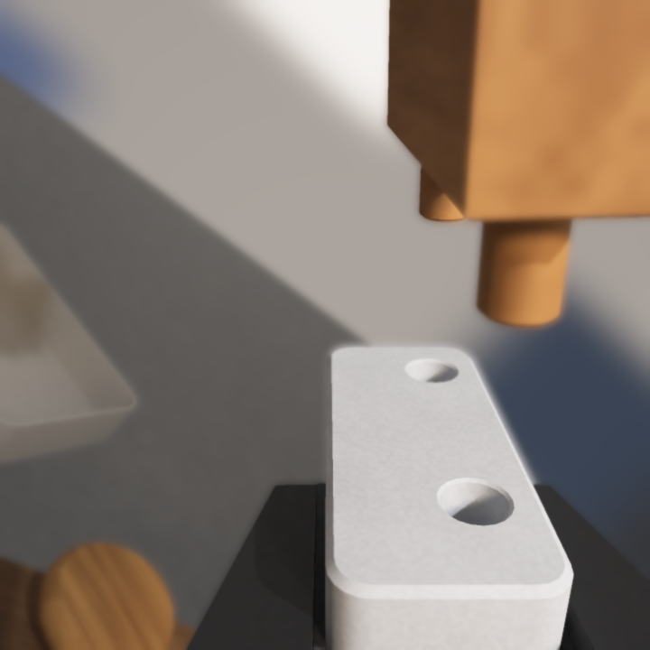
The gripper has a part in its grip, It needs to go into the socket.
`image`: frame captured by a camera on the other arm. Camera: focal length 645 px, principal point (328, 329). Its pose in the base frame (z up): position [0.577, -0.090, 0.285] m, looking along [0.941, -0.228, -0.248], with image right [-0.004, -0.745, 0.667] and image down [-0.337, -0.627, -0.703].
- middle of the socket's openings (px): (449, 424)
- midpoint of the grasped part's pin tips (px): (472, 254)
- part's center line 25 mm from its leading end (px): (490, 22)
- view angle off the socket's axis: 59.5 degrees
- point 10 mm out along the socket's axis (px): (454, 363)
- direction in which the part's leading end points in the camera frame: [0.02, 0.91, 0.41]
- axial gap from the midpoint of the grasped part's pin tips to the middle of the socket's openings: 28.8 mm
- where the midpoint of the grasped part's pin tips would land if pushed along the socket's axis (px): (454, 459)

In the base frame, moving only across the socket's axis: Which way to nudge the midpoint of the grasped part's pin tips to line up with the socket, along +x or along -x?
+x

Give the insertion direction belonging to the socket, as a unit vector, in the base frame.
[0.05, -0.67, -0.74]

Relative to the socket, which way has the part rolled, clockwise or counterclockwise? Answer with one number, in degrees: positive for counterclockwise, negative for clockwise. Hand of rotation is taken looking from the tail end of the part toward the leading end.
1.2

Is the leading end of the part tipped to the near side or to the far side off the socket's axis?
far side

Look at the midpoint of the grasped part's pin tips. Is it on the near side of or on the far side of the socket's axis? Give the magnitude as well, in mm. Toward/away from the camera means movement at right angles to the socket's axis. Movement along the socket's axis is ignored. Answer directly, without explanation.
near side, 9.2 mm

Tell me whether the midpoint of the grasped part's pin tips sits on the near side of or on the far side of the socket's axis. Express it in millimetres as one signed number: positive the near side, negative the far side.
9.2

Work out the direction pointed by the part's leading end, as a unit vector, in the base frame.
[0.08, -0.68, -0.73]

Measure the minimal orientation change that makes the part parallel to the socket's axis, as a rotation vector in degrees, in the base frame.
[1, 1, -1]

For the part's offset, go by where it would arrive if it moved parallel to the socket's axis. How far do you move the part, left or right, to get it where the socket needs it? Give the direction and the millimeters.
1.1 mm left

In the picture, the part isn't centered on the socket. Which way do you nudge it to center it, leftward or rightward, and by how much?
Leftward, 1.1 mm

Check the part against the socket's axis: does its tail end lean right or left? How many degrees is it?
left, 0.7 degrees
